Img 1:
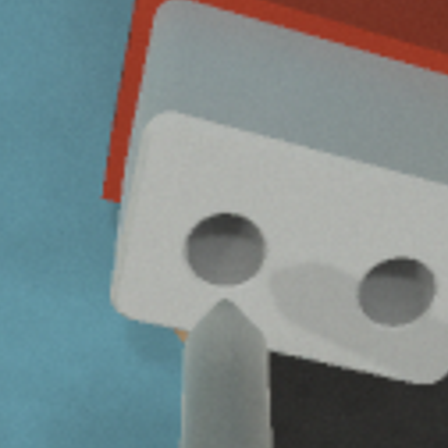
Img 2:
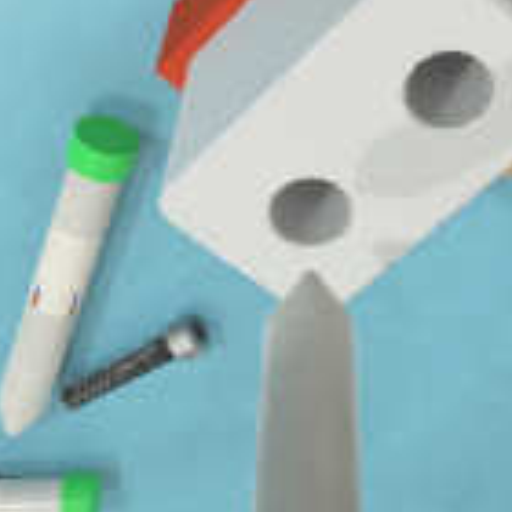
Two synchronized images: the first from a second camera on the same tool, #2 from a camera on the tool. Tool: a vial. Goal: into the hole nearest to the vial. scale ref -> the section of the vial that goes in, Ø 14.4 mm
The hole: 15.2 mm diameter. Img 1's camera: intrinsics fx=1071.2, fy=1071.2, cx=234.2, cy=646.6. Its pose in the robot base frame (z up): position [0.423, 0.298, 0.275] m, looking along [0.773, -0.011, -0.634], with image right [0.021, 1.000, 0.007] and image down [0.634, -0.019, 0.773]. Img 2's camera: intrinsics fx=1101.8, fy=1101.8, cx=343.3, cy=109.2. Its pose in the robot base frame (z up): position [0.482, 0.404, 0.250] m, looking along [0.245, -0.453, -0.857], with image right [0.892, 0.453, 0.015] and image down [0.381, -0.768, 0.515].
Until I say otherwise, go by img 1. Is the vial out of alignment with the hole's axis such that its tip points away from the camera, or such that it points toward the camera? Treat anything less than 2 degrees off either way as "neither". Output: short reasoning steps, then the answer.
If it were straight, the vial would be seen about 33° from end-on
It's seen about 33° from end-on
Its rear end leans 33 - 33 = 0°
Answer: neither
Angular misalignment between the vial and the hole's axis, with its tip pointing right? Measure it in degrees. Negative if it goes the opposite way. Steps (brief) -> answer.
Tip at (225, 308)
30 mm back along its center line: (225, 413)
If it were straight, that would be at (225, 413)
The difference has a component of 0.0 px right
At about 6.16 px/mm, that's 0.0 / 6.16 = 0.0 mm
Its rear end leans asin(0.0 / 30) = 0° that way
Answer: 0
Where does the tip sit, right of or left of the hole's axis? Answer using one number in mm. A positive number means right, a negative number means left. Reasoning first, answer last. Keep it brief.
Tip at (225, 308), hole at (225, 253)
Gap along the axis ≈ 18.0 mm
Pushed straight in, it lands at (225, 253)
Its miss has a component of 0.3 px left
Scale that way ≈ 5.24 px/mm
Offset = 0.3 / 5.24 = 0.1 mm
Answer: -0.1
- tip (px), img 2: (311, 279)
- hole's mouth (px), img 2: (311, 214)
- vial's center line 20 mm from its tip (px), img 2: (309, 364)
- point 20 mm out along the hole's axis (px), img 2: (310, 286)
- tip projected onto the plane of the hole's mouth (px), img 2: (312, 215)
